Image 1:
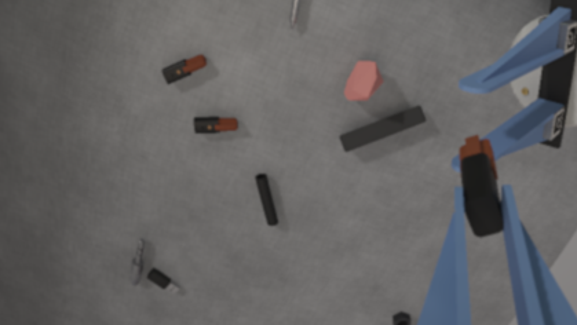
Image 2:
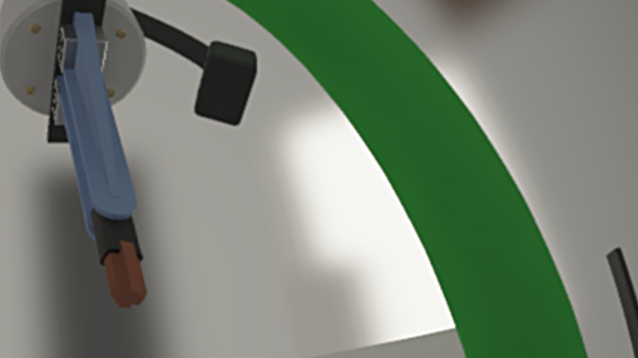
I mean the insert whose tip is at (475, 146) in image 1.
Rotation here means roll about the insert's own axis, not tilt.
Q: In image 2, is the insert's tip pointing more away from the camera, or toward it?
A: Toward
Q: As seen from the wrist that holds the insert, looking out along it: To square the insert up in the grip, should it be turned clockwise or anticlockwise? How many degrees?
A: Clockwise, 16.1 degrees
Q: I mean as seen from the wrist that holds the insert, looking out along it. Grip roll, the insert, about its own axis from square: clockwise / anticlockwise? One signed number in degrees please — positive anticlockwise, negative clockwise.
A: +16.1
